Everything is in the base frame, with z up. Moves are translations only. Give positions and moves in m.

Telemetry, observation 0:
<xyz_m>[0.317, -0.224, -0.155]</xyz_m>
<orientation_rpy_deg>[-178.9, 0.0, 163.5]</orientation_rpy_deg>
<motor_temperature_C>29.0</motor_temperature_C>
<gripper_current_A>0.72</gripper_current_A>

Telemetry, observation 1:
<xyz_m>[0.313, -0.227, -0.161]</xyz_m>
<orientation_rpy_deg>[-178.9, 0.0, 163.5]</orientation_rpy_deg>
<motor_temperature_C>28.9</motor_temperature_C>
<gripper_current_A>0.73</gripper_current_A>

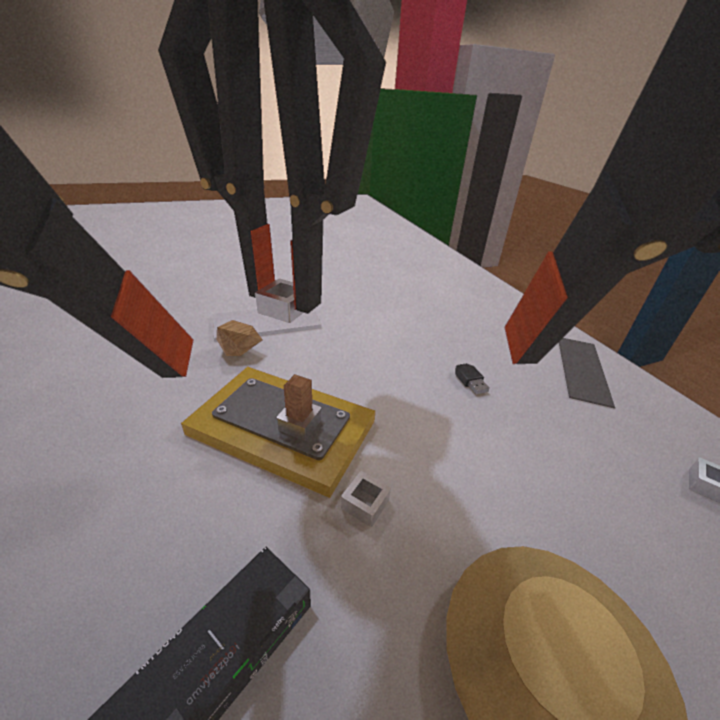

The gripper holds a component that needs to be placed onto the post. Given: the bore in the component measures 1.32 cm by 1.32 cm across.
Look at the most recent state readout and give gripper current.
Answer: 0.73 A

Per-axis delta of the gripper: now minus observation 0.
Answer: [-0.004, -0.003, -0.006]
